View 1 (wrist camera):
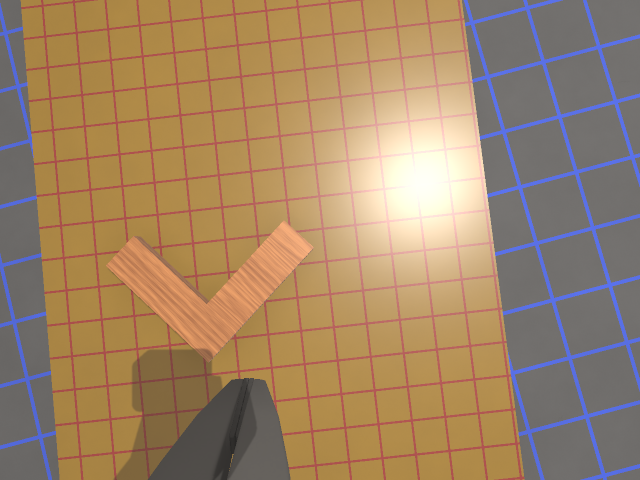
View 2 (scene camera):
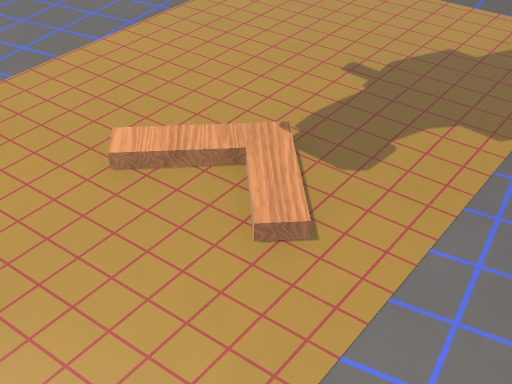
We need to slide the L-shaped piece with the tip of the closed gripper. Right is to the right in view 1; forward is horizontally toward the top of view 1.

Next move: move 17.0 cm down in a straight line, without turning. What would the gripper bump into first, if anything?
Nothing
